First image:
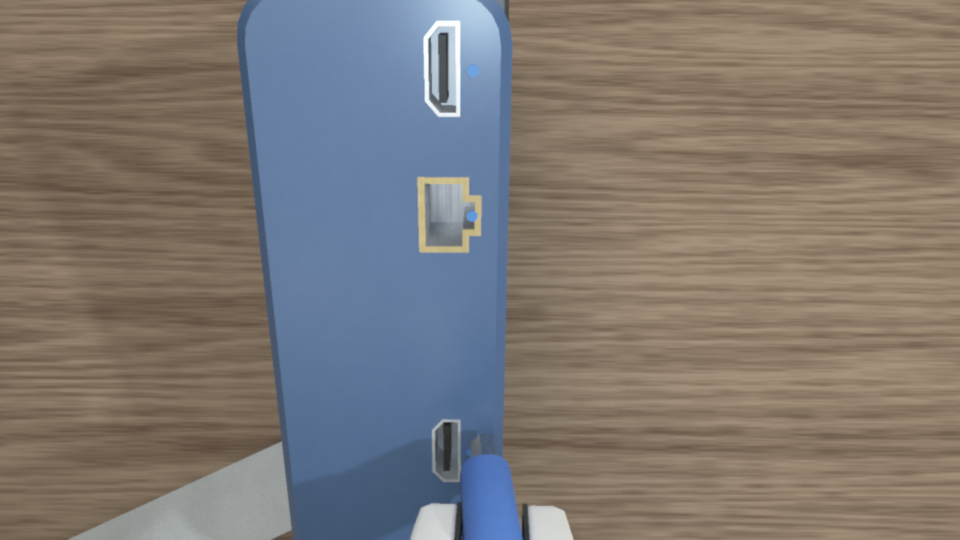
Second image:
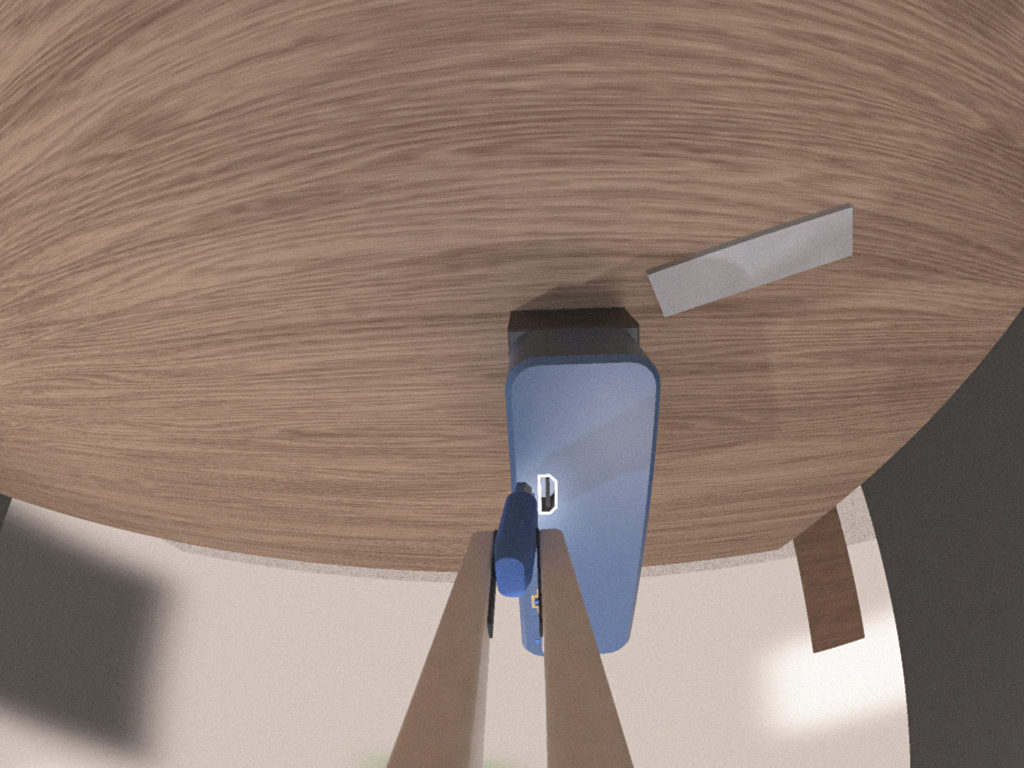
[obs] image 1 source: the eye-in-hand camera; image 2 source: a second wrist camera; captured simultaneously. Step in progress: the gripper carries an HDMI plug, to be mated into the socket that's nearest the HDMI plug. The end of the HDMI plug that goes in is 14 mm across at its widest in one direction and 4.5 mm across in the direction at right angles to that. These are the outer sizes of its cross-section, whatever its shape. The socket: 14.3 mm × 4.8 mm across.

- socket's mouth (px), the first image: (446, 451)
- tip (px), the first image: (481, 461)
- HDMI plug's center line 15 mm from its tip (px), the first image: (487, 513)
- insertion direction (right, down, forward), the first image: [0.00, -0.36, 0.93]
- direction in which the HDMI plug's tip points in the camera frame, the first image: [-0.08, -0.39, 0.92]
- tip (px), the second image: (525, 500)
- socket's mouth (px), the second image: (547, 494)
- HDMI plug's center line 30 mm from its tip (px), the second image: (513, 561)
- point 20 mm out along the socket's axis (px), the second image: (549, 533)
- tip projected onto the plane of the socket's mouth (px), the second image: (525, 494)
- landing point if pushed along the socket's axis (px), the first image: (481, 452)

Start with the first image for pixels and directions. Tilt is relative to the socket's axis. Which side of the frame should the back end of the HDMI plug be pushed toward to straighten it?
Left

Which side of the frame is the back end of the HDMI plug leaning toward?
Right

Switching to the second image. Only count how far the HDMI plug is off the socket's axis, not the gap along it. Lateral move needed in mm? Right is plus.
7.2 mm

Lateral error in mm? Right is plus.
-7.2 mm
